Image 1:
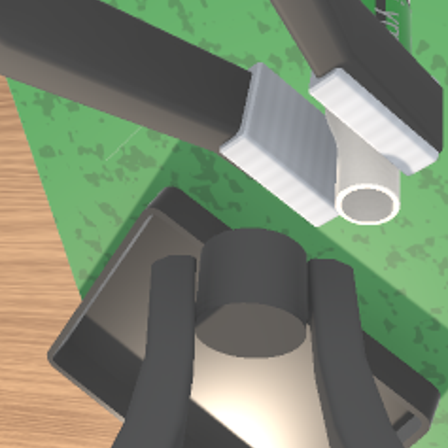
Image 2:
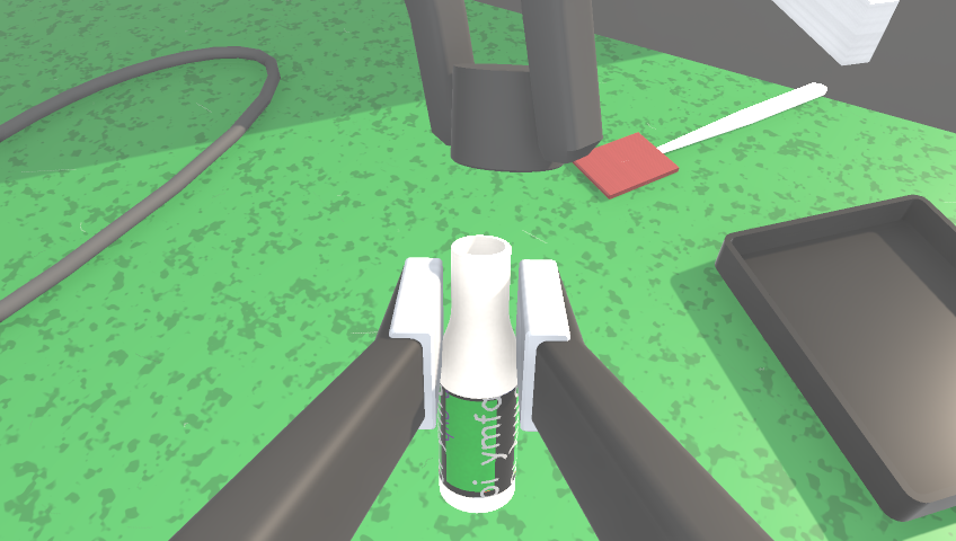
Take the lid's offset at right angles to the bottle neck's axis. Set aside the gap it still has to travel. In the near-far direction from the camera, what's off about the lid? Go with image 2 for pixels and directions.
It's too near the camera.
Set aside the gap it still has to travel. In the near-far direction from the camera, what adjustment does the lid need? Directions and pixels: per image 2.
Move it farther from the camera.
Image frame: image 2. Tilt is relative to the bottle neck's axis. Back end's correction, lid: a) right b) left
b
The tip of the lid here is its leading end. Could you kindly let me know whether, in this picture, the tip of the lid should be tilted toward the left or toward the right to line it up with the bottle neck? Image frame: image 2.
The tip should be tilted toward the right.
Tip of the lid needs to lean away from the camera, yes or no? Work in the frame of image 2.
Yes
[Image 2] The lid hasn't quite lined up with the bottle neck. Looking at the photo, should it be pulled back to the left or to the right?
It should be pulled back to the left.
